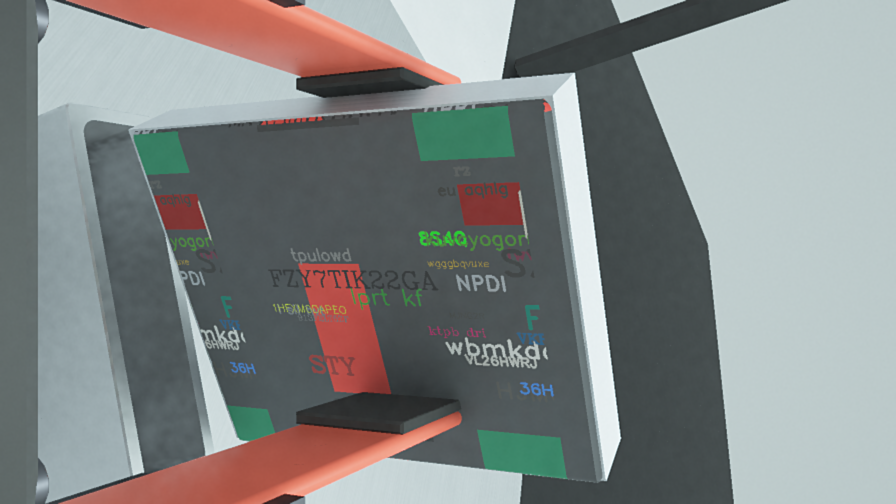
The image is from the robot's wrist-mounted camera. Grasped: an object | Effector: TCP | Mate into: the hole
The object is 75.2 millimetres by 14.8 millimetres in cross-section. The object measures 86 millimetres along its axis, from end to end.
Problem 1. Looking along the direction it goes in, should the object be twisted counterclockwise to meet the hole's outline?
No.

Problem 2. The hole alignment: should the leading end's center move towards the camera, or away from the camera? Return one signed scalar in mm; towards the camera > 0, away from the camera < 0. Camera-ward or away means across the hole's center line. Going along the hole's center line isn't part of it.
7

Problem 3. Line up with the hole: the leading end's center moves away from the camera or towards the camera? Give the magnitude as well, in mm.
Towards, 7 mm

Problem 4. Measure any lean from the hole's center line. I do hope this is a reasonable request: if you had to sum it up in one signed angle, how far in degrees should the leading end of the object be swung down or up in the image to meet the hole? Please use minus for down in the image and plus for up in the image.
-13°

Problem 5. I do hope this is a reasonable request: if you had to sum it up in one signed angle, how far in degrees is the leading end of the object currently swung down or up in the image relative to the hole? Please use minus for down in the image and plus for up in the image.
+13°

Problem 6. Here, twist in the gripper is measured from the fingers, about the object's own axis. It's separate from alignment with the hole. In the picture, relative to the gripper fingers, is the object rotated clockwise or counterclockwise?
It's rotated counterclockwise.

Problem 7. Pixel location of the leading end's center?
(206, 284)

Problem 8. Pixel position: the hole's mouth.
(146, 297)

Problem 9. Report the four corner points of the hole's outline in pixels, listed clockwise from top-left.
(80, 117), (145, 127), (208, 468), (147, 490)

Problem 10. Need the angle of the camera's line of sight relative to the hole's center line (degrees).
45°

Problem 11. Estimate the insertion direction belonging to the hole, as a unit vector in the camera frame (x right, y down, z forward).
[-0.88, 0.22, 0.41]

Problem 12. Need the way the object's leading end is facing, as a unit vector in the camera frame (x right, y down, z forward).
[-0.91, 0.00, 0.42]

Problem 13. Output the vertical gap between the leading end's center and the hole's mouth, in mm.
10 mm

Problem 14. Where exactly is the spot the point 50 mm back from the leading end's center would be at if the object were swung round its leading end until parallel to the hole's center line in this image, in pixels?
(402, 231)

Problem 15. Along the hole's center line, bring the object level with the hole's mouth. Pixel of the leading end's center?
(171, 294)
